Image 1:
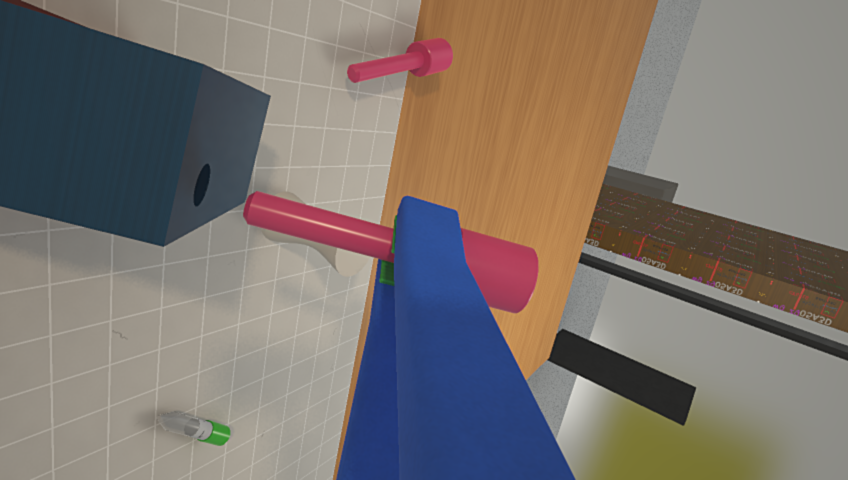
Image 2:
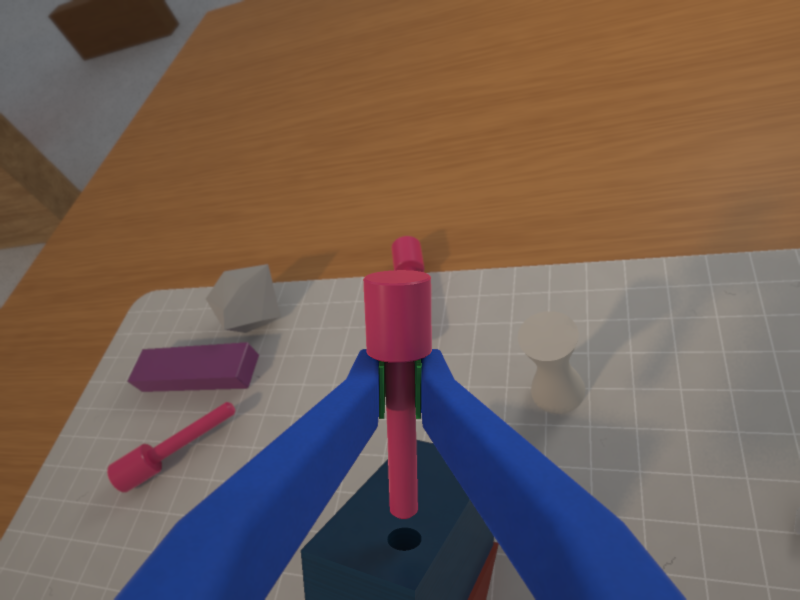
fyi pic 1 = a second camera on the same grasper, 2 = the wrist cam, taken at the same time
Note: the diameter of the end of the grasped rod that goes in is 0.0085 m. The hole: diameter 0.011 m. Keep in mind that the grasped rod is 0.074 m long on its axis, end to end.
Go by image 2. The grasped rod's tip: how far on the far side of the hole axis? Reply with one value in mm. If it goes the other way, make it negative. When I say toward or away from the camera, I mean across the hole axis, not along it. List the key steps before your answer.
Image 2: tip at [403, 513], hole at [404, 538]
Image 1: tip at [246, 206], hole at [202, 185]
Let g be the gap along the axis, d the offset away from image 2's camera, and s the offset to the right in image 2
s ≈ 0.1 mm
In image 2 it looks 7.2 mm out along the axis: 0.78 g + 0.62 d = 7.2
In image 1 it looks 2.1 mm across the axis (down is positive): -0.6 d + 0.8 s = 2.1
Solving: g = 11.9 mm, d = -3.4 mm
Answer: -3.4
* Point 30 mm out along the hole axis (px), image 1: [322, 217]
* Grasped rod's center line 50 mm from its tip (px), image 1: [440, 258]
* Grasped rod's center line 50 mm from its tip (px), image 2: [399, 359]
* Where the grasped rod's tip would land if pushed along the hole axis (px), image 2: [404, 546]
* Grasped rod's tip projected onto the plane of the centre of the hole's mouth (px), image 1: [196, 192]
